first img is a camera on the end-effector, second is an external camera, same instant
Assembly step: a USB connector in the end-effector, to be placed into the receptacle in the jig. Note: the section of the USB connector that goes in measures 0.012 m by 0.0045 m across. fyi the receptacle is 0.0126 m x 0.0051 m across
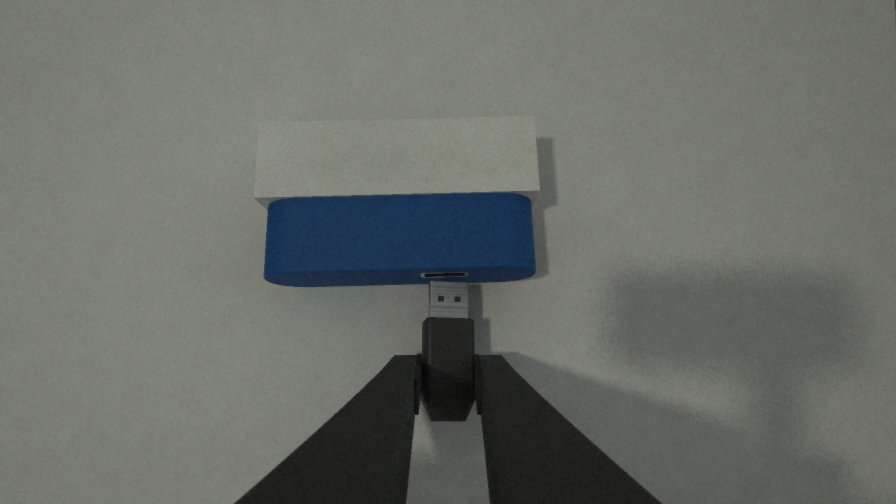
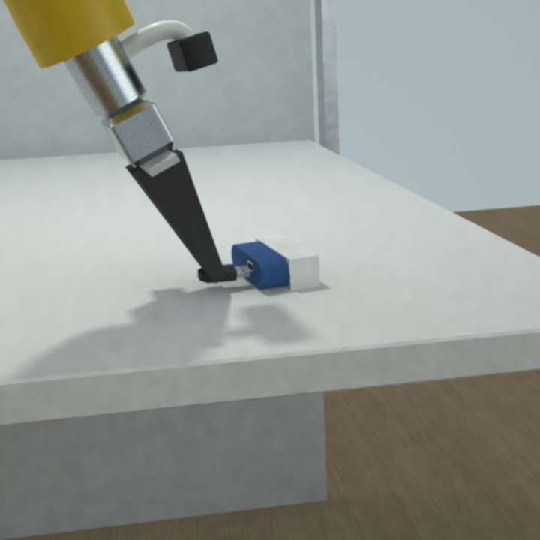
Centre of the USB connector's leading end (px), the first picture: [447, 282]
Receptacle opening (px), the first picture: [444, 274]
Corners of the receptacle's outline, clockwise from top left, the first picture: [424, 273], [464, 272], [464, 275], [424, 276]
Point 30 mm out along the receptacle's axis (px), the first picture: [447, 372]
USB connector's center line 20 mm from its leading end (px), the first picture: [447, 345]
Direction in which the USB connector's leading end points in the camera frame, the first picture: [0.00, -0.96, 0.29]
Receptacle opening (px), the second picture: [250, 266]
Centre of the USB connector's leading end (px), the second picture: [248, 271]
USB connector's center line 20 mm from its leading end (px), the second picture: [225, 272]
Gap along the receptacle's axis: 1.9 mm
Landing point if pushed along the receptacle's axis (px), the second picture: [251, 270]
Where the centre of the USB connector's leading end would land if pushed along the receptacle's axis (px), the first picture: [447, 276]

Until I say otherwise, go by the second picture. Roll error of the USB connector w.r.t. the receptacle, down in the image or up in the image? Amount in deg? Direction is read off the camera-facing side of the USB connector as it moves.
11° down

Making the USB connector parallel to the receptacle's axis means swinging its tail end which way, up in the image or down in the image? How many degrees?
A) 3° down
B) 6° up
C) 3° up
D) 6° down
A

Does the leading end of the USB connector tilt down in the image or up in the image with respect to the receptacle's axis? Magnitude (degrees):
3° down

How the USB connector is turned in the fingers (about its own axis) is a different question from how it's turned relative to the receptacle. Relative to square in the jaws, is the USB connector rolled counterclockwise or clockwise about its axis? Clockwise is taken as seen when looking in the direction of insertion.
Clockwise

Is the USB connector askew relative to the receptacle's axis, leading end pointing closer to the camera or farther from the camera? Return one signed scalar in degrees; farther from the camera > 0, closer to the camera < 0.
-1

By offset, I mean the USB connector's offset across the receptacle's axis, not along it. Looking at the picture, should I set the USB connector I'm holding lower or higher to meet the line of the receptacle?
higher

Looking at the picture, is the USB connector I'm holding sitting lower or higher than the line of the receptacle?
lower
